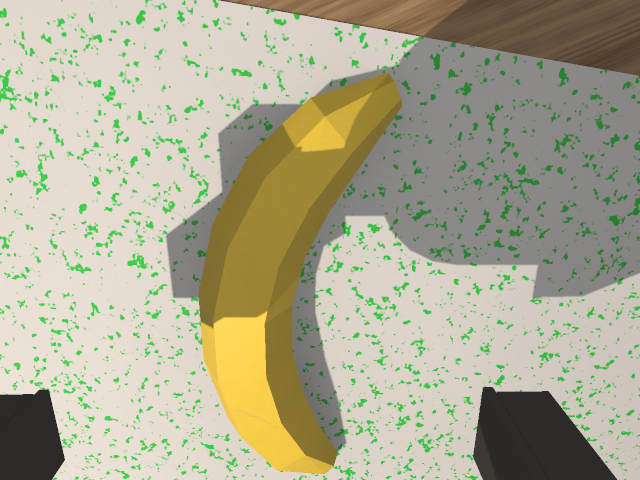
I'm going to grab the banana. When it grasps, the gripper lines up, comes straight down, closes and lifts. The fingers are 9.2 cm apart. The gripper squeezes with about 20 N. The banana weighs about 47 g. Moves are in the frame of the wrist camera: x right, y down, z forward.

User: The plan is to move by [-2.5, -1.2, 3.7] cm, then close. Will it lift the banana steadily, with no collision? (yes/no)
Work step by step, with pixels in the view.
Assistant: Open fingertips: [47, 333] and [351, 331]
Their height above the table: 0.8 cm
Way in: clear.
The fingers overlap it by 1.5 cm from their tips.
Width at the pads: 2.8 cm
Once gripped, the pads press on it about 5° from head-on.
Weight: about 47 g
Center of mass: [273, 302], 1.6 cm horizontally from the middle of where it's gripped
The pads can hold that.
Answer: yes

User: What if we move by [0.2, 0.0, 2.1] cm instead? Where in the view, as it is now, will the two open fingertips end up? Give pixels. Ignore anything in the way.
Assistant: [113, 392] and [457, 390]

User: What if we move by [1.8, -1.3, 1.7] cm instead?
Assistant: [165, 347] and [522, 346]
